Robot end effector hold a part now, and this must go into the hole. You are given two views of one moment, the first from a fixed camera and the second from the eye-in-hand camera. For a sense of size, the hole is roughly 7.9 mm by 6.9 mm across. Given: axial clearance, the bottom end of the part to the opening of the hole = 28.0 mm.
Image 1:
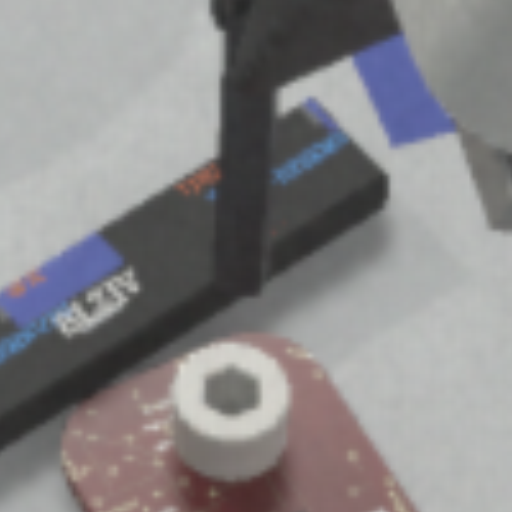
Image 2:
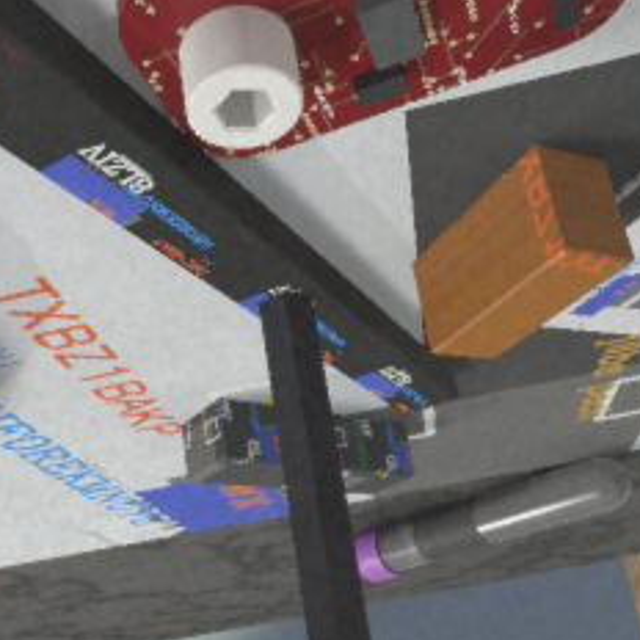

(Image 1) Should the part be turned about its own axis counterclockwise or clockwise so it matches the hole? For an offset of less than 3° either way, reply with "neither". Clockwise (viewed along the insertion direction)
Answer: Counterclockwise
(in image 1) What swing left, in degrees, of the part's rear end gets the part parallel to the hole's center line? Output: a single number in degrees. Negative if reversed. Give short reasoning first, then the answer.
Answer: Tip at (240, 279)
30 mm back along its center line: (247, 141)
If it were straight, that would be at (247, 141)
The difference has a component of 0.0 px right
At about 8.44 px/mm, that's 0.0 / 8.44 = 0.0 mm
Its rear end leans asin(0.0 / 30) = 0° that way
So: 0
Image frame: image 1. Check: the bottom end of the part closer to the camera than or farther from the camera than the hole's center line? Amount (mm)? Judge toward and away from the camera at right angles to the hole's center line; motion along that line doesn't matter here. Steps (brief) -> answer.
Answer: Image 1: tip at (240, 279), hole at (231, 391)
Image 2: tip at (285, 302), hole at (246, 111)
Let g be the gap along the axis, d the offset away from image 1's camera, and s the offset to the right in image 1
s ≈ 0.4 mm
In image 1 it looks 14.0 mm out along the axis: 0.53 g + 0.85 d = 14.0
In image 2 it looks 21.3 mm out along the axis: 0.76 g - 0.17 d - 0.63 s = 21.3
Solving: g = 28.1 mm, d = -1.1 mm
So: Closer, 1.1 mm
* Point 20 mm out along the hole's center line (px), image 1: (235, 306)
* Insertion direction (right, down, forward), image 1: [0.09, 0.60, 0.80]
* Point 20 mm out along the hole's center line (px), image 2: (266, 245)
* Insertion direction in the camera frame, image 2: [-0.14, -0.93, 0.33]
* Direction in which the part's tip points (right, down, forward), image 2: [-0.14, -0.93, 0.33]
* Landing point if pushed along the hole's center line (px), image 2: (255, 109)
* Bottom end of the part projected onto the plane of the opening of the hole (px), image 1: (233, 398)
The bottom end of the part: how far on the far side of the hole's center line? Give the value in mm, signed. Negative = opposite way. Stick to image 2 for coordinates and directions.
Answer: -0.1
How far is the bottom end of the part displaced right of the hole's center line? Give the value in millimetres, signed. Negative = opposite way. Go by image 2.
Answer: 1.2
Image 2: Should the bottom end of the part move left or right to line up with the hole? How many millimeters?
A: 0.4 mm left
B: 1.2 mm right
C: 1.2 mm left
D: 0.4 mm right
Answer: C
